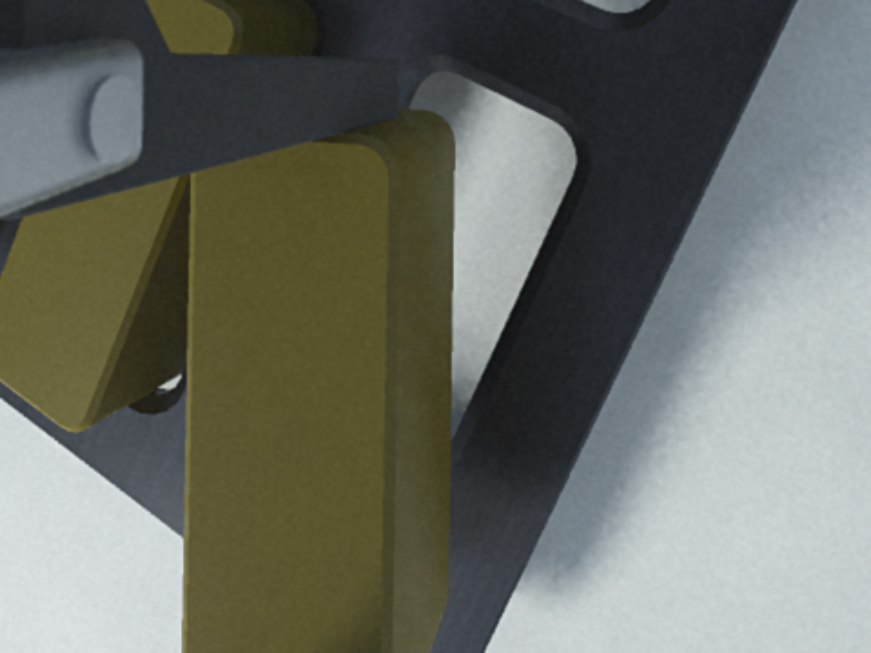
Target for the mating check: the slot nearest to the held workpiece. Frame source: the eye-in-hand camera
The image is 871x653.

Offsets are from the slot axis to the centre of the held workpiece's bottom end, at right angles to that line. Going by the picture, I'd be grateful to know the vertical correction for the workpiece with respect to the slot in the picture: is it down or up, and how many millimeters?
Up, 2.2 mm

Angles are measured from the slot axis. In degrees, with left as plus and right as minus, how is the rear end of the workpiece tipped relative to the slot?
-8°

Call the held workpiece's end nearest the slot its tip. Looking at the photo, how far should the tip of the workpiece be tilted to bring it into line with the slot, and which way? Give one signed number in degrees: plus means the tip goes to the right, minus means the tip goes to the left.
8°

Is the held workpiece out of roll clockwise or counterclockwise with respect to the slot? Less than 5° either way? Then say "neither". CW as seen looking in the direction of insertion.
counterclockwise

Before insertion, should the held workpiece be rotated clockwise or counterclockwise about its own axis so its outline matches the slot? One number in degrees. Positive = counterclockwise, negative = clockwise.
-23
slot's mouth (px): (403, 318)
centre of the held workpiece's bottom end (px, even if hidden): (368, 355)
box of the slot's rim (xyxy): [256, 73, 569, 559]
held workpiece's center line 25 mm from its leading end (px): (297, 440)
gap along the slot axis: 8.2 mm
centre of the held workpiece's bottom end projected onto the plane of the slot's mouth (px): (394, 335)
